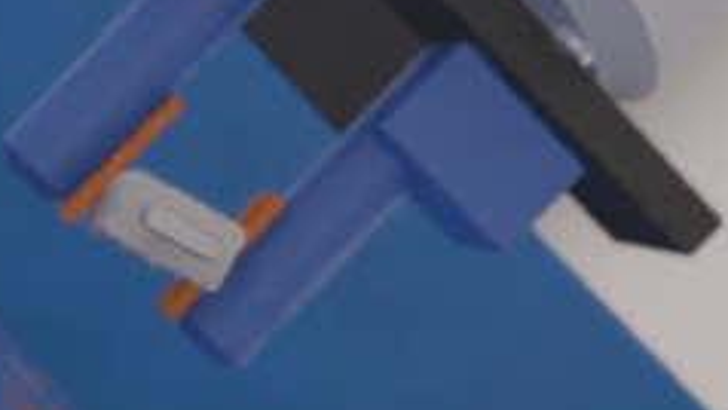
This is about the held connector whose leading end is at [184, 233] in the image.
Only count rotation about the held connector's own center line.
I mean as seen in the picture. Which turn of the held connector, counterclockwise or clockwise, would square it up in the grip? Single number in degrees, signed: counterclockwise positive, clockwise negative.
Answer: -15
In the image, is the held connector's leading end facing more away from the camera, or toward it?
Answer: Toward
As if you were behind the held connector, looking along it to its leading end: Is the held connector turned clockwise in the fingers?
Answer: Yes
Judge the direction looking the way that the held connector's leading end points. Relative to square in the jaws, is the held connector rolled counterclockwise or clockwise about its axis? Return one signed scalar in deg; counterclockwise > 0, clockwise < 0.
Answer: -15
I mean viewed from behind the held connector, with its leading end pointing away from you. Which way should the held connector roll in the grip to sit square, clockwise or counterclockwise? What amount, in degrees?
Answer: 15° counterclockwise
